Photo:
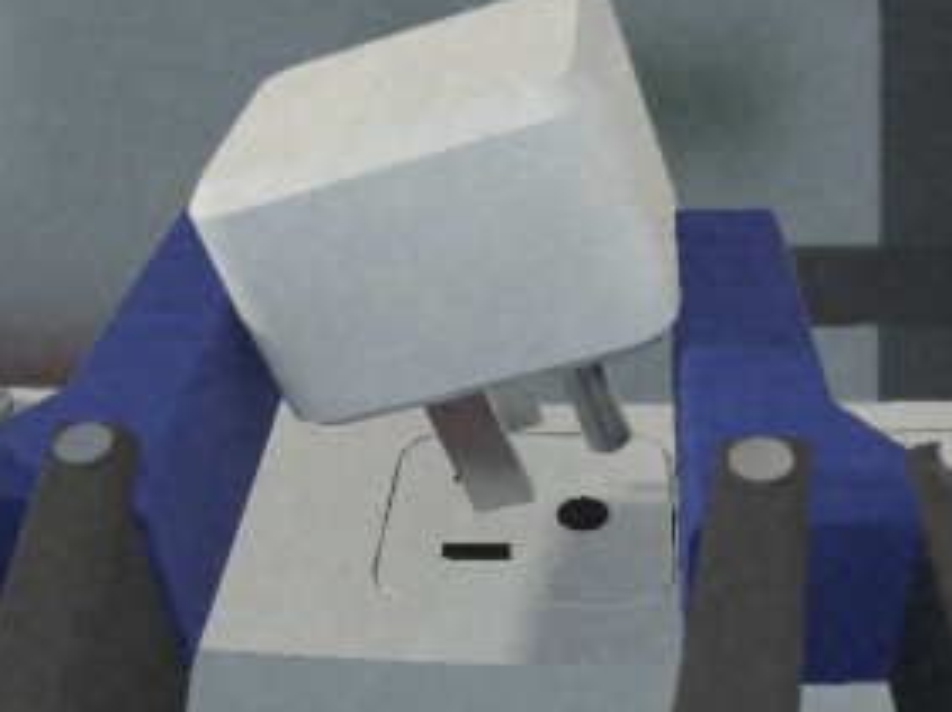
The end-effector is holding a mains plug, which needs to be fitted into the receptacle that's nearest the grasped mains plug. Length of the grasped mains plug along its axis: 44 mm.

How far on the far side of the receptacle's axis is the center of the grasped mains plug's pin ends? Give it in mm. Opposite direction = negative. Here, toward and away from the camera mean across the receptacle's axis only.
-1.2
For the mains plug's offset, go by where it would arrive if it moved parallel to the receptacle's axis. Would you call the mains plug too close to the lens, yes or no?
Yes
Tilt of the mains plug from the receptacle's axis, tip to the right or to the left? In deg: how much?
17 deg right
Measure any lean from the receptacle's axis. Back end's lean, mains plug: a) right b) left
b
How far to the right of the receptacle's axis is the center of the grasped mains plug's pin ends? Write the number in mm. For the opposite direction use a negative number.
3.4
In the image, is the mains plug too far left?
No
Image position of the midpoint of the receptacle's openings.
[529, 513]
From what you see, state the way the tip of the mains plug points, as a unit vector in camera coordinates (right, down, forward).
[0.30, 0.85, 0.43]
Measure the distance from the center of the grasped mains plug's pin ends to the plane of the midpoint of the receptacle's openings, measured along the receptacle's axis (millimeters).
8.9
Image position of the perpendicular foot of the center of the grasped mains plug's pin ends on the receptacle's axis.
[525, 449]
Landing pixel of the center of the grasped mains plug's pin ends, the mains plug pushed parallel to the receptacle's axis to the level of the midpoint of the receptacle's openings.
[561, 519]
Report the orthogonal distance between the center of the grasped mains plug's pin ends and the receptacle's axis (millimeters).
3.6
